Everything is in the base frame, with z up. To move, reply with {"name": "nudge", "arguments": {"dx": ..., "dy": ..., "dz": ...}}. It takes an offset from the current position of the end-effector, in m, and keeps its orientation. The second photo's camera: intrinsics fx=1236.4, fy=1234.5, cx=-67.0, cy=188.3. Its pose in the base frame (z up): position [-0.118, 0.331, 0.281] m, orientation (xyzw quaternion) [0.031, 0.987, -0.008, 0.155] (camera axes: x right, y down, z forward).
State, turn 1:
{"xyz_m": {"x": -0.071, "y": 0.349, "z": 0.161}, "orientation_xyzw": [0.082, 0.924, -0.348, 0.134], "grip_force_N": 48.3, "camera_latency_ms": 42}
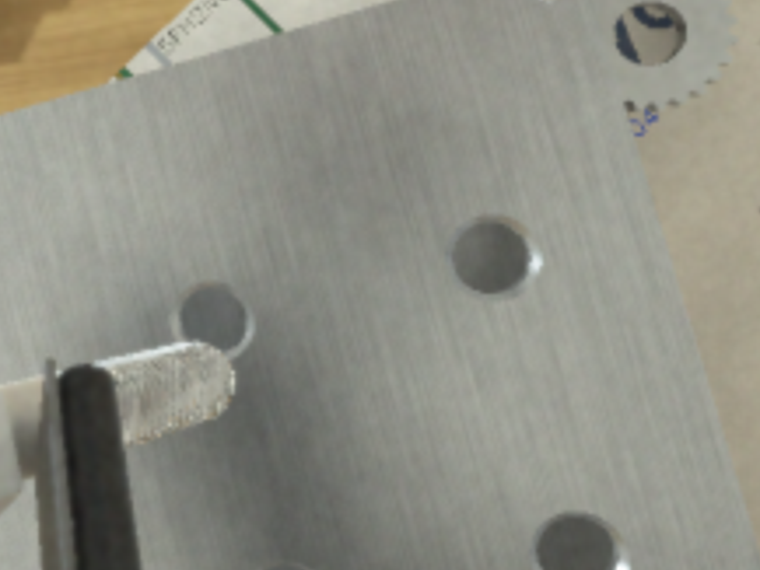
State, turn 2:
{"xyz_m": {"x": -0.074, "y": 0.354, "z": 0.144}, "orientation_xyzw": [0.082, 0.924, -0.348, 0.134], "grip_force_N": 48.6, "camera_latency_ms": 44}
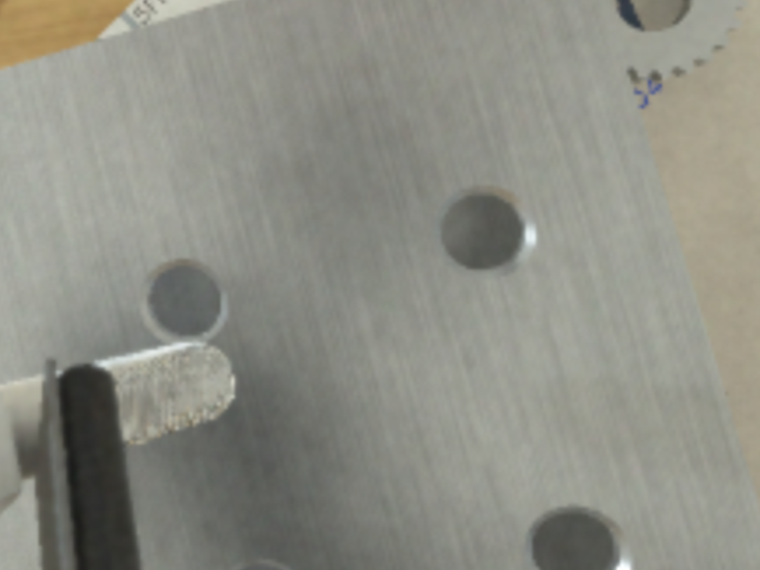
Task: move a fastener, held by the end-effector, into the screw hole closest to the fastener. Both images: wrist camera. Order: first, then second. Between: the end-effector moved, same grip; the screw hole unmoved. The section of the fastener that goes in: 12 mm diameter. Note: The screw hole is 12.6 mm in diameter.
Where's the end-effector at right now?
{"x": -0.074, "y": 0.354, "z": 0.144}

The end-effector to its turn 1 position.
{"name": "nudge", "arguments": {"dx": 0.003, "dy": -0.005, "dz": 0.017}}

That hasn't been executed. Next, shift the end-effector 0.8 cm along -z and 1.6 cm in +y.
{"name": "nudge", "arguments": {"dx": 0.000, "dy": 0.016, "dz": -0.008}}
